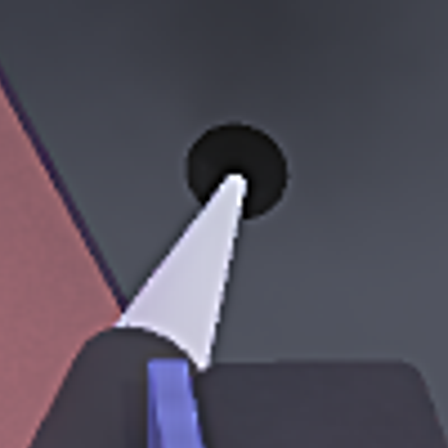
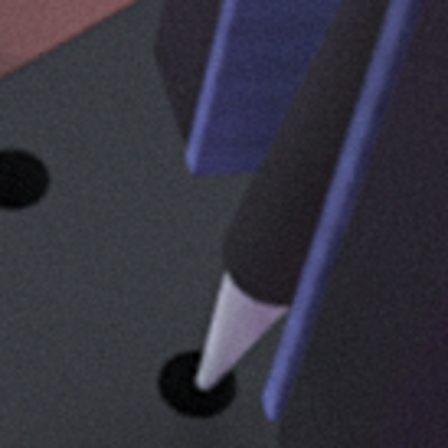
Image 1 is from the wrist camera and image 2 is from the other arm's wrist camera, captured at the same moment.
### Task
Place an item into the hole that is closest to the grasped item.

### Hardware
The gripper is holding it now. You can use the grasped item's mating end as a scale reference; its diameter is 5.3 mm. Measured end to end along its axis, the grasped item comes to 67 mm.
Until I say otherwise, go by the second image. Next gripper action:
Swing the item's back end 7 deg left and 9 deg to the far side, pivoting on its tip. Then guide it straight in.

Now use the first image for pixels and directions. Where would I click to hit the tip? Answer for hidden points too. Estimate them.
(236, 182)

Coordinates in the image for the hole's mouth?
(236, 172)

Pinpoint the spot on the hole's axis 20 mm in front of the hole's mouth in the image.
(228, 356)

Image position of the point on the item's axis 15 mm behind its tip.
(172, 322)

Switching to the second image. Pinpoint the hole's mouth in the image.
(197, 384)

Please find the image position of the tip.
(205, 381)

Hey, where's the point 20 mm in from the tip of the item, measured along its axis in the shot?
(271, 265)

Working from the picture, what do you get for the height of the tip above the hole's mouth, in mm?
0

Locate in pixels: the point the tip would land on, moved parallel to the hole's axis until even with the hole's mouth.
(204, 383)

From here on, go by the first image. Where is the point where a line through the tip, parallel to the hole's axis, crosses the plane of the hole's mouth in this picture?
(236, 180)
